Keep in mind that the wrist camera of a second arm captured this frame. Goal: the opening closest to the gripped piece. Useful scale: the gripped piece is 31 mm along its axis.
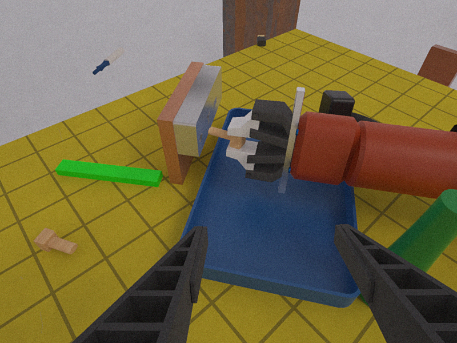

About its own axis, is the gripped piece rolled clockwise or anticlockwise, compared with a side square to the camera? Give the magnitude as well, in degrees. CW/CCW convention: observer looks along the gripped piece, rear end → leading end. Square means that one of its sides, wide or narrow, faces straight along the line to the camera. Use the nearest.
Can't tell exactly from this view: probably between 10 degrees anticlockwise and 53 degrees anticlockwise. I'd look again from closer, or from another side.

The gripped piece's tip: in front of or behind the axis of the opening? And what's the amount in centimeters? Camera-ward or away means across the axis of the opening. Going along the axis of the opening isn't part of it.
Hard to tell from this view: somewhere between 1.00 cm in front and 0.50 cm behind. A closer look or another angle would help.

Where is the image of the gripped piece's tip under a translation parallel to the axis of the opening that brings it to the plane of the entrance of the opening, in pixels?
[201, 129]

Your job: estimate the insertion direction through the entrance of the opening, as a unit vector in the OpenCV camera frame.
[-0.98, -0.14, 0.12]

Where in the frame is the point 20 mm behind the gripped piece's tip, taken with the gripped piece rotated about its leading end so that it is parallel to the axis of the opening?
[233, 133]

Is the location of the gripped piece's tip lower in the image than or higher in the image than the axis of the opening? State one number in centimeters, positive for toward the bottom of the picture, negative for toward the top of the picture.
-0.71

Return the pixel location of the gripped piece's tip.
[210, 130]

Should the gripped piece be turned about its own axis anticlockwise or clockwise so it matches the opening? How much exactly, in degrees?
Hard to tell from this view: probably between 21 degrees clockwise and 22 degrees anticlockwise. I'd look again from closer, or from another side.

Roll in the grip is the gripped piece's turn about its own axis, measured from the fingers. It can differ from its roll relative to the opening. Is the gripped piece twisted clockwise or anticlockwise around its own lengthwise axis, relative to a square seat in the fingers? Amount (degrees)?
Can't tell exactly from this view: somewhere between 7 degrees clockwise and 36 degrees anticlockwise. A closer look or another angle would help.

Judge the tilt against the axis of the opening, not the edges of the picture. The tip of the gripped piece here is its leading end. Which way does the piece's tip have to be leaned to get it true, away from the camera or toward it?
Toward

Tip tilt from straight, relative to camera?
10° away from the camera.

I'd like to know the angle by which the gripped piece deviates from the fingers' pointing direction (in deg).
12

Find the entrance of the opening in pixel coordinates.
[201, 137]

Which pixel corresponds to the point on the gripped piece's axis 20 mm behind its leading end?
[231, 136]

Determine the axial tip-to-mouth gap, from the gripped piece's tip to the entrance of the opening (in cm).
0.78

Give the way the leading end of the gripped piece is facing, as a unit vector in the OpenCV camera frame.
[-0.92, -0.29, 0.26]

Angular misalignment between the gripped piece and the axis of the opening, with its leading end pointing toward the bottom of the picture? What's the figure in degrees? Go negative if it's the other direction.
-8
